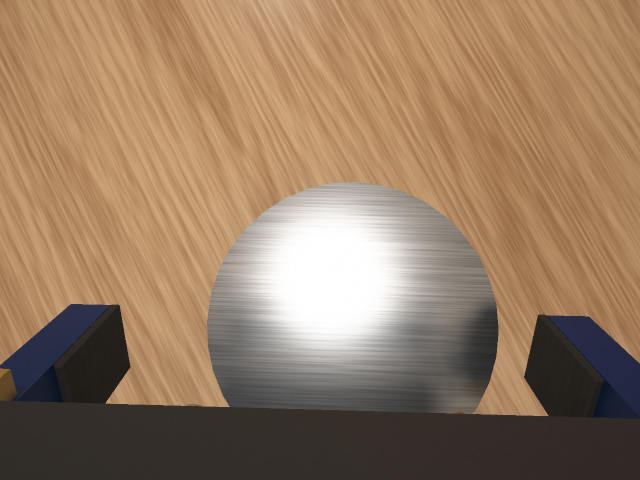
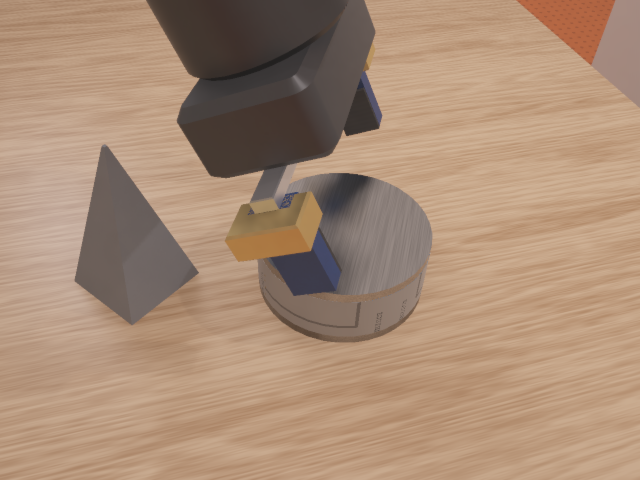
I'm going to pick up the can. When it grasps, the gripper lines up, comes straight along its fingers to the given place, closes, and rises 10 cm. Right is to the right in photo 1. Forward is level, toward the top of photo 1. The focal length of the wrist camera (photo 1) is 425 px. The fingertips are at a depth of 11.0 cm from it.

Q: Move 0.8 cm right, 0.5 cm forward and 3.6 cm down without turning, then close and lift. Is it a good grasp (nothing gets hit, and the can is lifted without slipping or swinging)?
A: Yes
